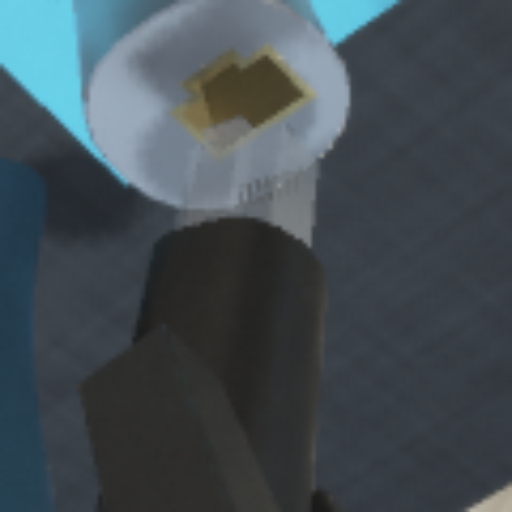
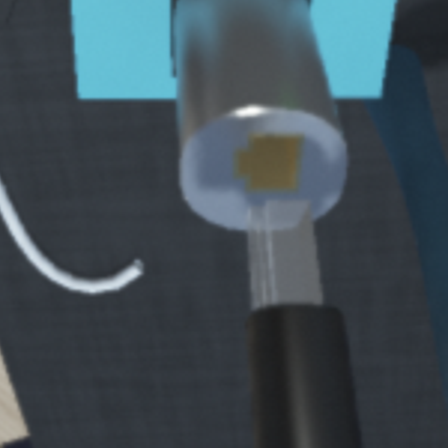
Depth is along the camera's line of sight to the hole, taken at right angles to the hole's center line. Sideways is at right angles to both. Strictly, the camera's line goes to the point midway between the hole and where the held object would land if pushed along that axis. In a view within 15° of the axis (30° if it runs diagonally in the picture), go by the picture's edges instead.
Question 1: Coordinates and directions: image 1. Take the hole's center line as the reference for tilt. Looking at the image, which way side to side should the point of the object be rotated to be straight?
Left
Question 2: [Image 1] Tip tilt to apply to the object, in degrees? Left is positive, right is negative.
+19.0°
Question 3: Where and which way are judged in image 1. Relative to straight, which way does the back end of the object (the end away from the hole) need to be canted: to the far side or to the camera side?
Camera side
